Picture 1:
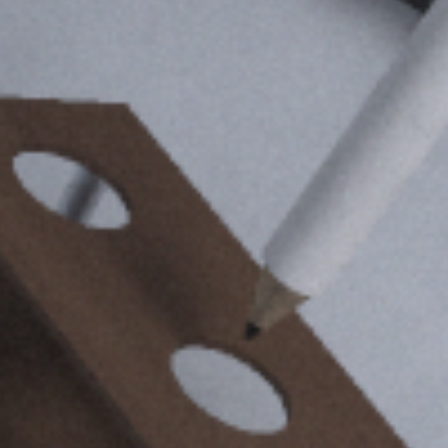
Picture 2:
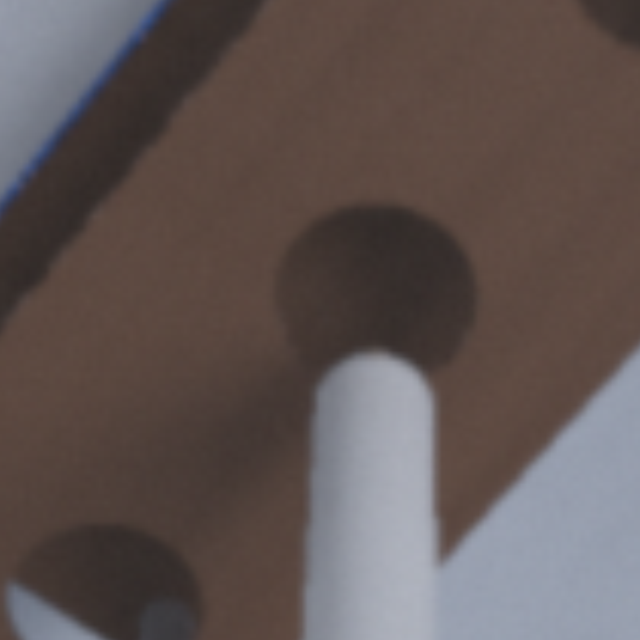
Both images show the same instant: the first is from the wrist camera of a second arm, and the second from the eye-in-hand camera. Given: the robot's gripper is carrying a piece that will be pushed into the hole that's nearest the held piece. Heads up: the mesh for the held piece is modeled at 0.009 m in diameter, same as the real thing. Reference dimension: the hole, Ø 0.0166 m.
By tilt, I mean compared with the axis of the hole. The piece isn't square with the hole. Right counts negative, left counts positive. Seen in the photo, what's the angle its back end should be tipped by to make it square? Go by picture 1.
3°

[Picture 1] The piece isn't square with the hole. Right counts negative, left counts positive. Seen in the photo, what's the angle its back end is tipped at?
-3°

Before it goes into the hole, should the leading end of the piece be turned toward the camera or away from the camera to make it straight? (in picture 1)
away

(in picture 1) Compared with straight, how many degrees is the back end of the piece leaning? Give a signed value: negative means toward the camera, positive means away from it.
+2°

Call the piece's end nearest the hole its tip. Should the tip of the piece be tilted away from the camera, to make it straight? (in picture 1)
Yes

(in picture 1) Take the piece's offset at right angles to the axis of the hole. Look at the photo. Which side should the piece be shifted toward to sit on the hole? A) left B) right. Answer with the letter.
B
